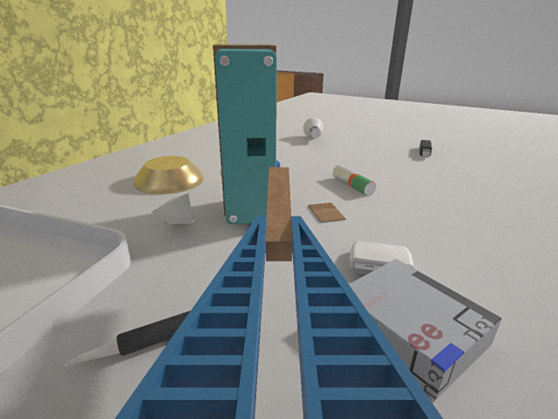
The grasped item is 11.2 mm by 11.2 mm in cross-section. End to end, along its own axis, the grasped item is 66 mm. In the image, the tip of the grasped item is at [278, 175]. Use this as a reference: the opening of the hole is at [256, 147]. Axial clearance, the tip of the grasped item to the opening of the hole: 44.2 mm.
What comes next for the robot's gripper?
Tilt the grasped item's tail end 8° to the right and 6° nearer to the camera, pivoting on its leading end. Shift the grasped item 8.9 mm to the left and 6.0 mm nearer to the camera. Then push it straight in.
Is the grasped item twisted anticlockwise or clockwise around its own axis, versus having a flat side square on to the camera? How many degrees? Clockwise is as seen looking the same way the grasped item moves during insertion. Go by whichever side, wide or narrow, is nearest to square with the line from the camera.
0°
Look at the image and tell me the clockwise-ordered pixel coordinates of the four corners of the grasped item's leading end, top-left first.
[269, 167], [288, 167], [288, 184], [269, 184]
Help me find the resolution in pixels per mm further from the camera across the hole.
1.4
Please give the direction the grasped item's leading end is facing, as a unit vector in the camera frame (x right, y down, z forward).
[0.00, -0.56, 0.83]
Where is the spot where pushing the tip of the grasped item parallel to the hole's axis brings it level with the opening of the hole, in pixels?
[271, 152]
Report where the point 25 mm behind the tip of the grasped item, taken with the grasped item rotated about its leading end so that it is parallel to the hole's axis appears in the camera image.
[284, 193]
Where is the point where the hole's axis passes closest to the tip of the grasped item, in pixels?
[261, 170]
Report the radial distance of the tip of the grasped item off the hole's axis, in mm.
10.7
